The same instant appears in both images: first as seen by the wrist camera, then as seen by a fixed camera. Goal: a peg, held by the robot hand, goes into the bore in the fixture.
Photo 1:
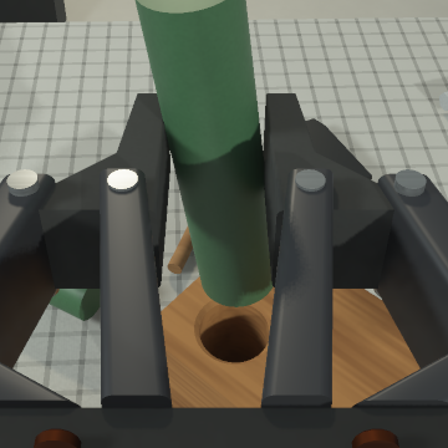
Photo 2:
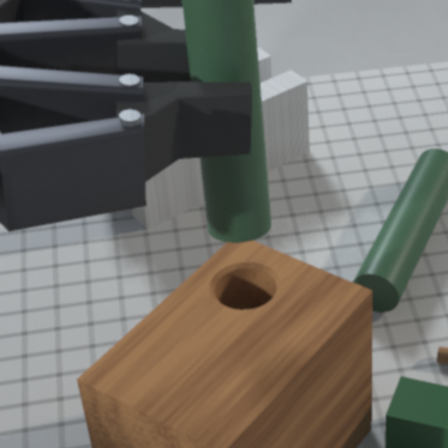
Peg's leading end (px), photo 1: (238, 274)
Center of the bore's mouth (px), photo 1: (234, 328)
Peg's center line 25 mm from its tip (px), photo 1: (225, 199)
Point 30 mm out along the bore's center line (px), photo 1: (240, 250)
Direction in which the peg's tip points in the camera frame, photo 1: [0.12, 0.71, 0.70]
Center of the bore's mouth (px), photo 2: (245, 285)
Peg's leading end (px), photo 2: (239, 226)
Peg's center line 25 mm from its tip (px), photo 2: (231, 142)
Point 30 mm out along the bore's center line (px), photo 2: (238, 201)
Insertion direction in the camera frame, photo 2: [-0.03, 0.76, 0.65]
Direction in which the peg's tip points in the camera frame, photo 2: [0.00, 0.85, 0.53]
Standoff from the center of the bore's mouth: 21 mm
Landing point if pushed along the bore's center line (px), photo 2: (244, 285)
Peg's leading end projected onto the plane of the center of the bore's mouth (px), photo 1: (234, 328)
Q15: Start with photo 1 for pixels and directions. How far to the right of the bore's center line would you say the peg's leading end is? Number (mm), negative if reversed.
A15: 0
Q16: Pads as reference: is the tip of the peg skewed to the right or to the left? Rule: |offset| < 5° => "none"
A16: Right
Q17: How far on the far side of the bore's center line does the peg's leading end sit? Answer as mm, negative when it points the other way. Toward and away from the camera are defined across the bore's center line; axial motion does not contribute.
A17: 0
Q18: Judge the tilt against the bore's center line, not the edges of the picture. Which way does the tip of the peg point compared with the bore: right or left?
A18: Right
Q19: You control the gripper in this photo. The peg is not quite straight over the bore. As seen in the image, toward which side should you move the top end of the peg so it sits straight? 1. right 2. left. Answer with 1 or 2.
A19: 1
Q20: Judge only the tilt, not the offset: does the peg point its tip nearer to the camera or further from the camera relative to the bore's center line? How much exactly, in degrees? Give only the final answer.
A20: 1° further
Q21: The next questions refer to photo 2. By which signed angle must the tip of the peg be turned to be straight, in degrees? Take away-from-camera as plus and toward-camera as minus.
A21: +8°
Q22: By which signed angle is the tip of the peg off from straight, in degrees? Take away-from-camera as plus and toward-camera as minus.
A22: -8°
